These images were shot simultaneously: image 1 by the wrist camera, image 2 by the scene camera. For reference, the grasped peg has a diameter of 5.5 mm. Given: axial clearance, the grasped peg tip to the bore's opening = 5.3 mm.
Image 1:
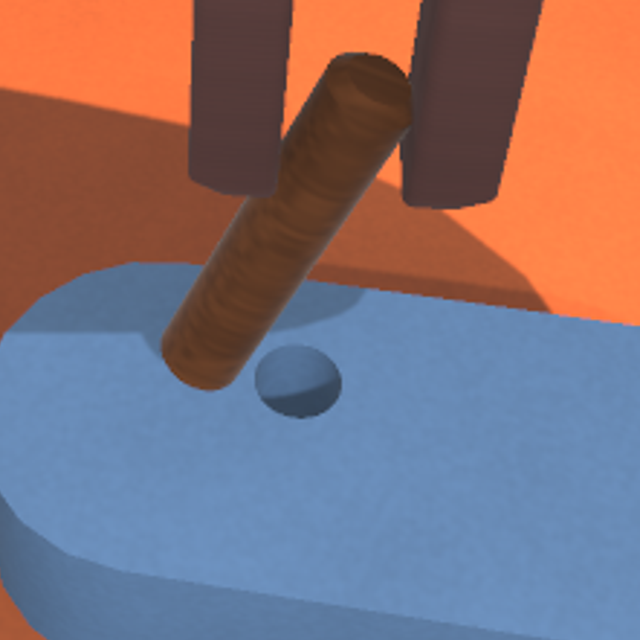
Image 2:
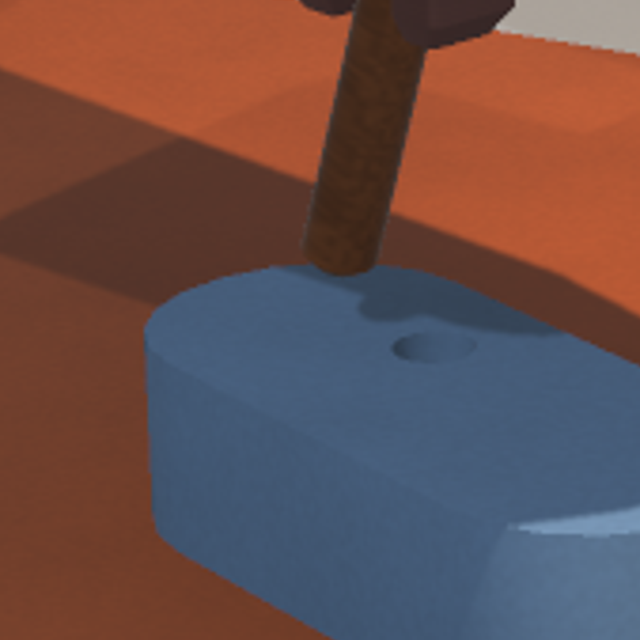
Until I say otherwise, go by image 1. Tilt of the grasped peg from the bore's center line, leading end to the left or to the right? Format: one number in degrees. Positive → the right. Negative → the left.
-19.1

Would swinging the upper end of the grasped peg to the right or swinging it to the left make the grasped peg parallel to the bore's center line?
Left

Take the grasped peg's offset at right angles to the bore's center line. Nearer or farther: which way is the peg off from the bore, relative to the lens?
Nearer

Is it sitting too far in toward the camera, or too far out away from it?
Too far in toward the camera
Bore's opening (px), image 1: (297, 380)
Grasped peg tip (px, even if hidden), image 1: (195, 360)
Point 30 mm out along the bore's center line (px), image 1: (336, 63)
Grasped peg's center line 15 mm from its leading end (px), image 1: (286, 222)
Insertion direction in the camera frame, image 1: [-0.01, 0.72, 0.69]
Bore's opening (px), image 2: (433, 347)
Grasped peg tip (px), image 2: (337, 261)
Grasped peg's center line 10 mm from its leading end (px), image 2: (364, 145)
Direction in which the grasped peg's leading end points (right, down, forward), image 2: [-0.26, 0.83, 0.49]
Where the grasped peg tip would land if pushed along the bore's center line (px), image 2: (340, 331)
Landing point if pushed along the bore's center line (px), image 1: (193, 407)
